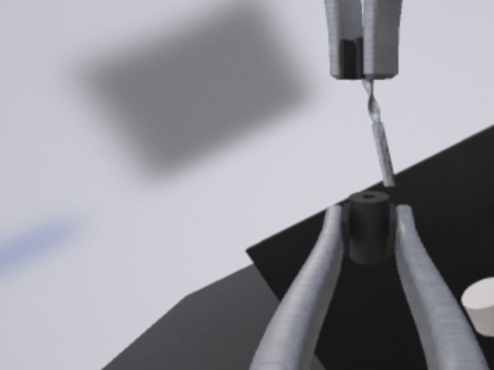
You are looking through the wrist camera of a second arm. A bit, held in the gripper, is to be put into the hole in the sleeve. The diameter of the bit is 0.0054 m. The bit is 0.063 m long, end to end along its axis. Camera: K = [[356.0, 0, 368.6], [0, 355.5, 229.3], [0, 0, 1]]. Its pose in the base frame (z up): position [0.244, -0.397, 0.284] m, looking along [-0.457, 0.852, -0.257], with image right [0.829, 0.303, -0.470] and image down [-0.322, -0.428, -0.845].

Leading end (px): [390, 186]
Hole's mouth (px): [368, 196]
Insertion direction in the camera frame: [0.01, 0.93, 0.37]
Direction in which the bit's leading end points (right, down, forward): [0.22, 0.95, 0.19]
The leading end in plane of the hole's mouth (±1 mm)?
No
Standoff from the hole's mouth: 3.6 mm
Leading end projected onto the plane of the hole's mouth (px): [390, 193]
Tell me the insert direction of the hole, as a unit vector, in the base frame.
[-0.46, -0.08, -0.88]
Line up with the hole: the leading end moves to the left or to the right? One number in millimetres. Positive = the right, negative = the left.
-9.8
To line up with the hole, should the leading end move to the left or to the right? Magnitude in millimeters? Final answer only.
9.8 mm left
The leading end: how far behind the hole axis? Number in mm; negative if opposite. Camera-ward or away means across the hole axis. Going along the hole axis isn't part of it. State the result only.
4.4
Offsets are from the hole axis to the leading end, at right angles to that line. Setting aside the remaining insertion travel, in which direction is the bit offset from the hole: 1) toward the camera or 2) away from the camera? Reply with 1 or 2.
2
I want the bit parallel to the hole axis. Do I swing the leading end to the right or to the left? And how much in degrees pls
13° left
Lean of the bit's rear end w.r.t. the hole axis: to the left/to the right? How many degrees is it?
13° left
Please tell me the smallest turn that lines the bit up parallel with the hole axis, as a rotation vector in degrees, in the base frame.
[5, 15, -4]
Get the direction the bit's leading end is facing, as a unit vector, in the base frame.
[-0.21, -0.17, -0.96]
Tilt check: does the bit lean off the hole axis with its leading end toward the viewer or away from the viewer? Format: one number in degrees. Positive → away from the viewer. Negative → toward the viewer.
-10
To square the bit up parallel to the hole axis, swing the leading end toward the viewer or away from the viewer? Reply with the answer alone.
Away
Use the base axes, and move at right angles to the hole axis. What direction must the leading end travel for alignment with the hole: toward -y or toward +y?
-y
